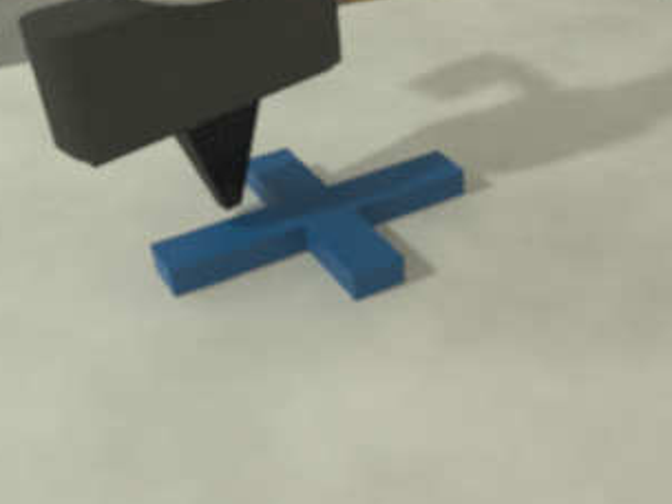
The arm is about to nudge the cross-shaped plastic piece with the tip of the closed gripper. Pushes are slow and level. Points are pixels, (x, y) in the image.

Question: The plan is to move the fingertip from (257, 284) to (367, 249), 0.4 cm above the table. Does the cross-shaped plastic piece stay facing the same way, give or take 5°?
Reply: No.

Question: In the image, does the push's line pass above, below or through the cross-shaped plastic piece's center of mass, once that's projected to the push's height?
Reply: Below it

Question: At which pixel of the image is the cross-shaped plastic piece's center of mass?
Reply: (318, 217)

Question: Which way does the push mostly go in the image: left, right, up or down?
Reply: right
